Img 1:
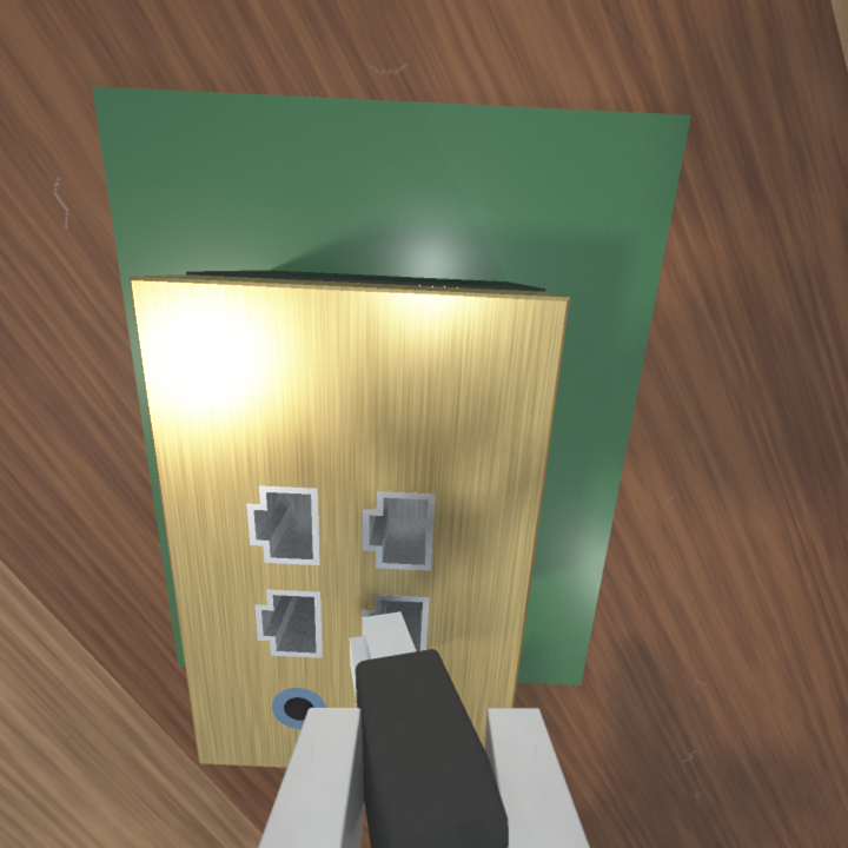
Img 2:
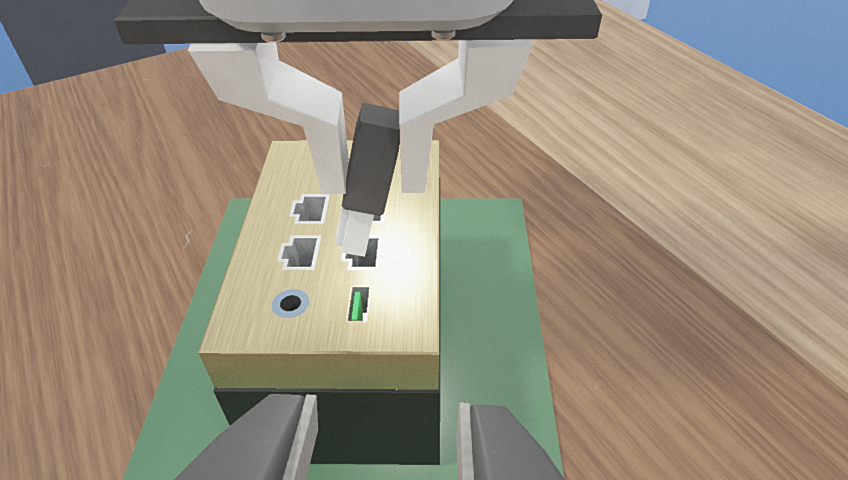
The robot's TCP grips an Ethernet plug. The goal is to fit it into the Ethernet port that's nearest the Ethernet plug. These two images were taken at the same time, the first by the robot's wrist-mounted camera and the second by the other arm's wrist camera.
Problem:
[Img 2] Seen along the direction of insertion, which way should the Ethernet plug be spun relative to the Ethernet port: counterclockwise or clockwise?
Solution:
It should be spun clockwise.
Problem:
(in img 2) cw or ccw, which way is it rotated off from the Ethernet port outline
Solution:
ccw
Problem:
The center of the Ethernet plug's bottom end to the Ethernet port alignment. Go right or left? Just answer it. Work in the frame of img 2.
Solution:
Right
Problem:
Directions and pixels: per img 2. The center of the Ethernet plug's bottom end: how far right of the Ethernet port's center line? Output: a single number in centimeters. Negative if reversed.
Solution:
-0.30
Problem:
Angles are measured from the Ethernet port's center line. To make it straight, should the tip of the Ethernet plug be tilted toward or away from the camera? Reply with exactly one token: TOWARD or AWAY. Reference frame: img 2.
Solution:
AWAY
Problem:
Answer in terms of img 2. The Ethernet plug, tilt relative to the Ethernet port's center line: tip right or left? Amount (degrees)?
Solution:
16 degrees left
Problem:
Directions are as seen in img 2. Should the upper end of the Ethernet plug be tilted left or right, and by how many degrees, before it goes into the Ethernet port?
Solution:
Left, 16 degrees
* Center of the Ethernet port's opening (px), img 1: [401, 629]
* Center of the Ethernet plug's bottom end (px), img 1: [382, 646]
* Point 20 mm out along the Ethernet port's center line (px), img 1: [392, 734]
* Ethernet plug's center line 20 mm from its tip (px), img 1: [406, 731]
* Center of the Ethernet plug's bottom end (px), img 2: [354, 244]
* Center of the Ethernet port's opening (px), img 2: [365, 252]
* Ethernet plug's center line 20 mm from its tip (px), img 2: [366, 184]
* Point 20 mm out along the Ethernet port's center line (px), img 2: [359, 201]
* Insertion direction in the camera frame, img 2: [0.01, 0.72, 0.70]
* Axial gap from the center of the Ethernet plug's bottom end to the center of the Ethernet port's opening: 0.38 cm
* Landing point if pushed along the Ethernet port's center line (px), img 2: [355, 253]
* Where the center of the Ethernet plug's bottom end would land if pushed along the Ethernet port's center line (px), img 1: [384, 630]
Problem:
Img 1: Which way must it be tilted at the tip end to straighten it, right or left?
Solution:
right
